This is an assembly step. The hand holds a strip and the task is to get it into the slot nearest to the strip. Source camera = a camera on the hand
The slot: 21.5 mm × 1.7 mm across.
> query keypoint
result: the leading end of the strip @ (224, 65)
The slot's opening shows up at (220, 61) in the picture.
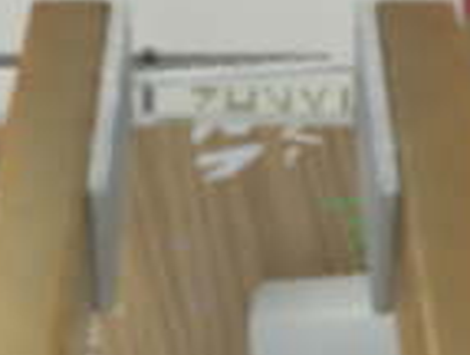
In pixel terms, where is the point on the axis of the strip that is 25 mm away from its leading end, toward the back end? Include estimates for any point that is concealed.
(243, 74)

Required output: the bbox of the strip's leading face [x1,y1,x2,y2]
[128, 53, 320, 76]

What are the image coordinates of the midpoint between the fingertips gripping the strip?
(243, 56)

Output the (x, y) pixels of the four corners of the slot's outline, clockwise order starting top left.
(129, 54), (311, 54), (311, 68), (129, 68)

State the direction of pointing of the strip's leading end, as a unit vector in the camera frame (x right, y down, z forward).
[-0.08, 0.05, 1.00]

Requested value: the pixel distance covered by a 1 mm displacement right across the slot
8.5

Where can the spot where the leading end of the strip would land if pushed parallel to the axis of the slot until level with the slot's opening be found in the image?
(222, 60)

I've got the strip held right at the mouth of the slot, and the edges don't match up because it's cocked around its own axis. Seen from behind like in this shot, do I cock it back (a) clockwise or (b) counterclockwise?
a

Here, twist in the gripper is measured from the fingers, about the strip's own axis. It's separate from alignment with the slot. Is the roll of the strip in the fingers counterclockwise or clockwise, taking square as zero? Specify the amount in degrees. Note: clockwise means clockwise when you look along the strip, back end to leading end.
counterclockwise, 4°

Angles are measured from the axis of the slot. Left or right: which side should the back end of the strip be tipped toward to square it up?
Left

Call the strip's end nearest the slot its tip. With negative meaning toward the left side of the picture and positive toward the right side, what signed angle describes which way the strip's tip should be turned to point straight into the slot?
+3°

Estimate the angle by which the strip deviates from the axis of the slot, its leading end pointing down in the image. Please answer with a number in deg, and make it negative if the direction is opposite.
0

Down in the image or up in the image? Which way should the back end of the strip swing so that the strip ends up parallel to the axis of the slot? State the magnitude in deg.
0°
